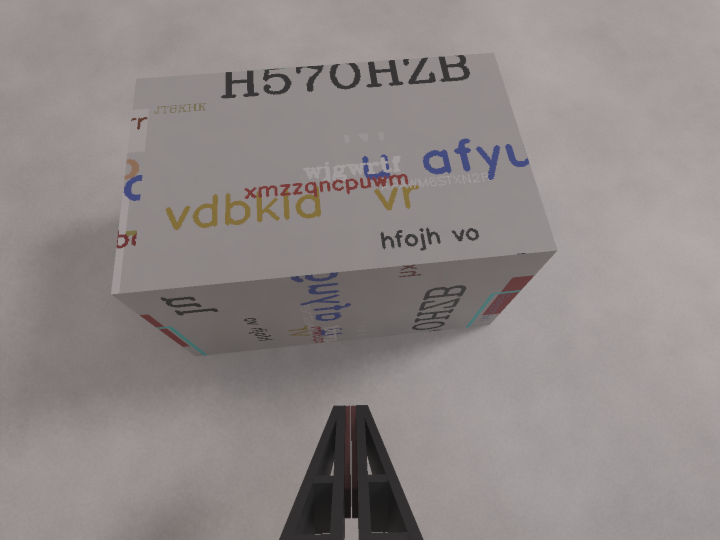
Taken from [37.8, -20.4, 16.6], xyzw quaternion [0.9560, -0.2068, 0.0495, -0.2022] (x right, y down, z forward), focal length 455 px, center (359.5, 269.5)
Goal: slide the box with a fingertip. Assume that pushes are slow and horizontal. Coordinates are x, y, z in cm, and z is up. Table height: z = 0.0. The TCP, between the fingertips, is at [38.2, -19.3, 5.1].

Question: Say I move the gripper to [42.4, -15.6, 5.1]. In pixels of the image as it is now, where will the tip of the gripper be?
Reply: [432, 232]

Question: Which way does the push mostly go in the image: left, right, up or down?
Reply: up

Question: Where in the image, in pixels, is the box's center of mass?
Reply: [333, 216]

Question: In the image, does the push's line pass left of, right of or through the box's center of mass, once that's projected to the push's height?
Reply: Right of it

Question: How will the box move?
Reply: It slides, and turns counterclockwise by about 15° (seen from above).
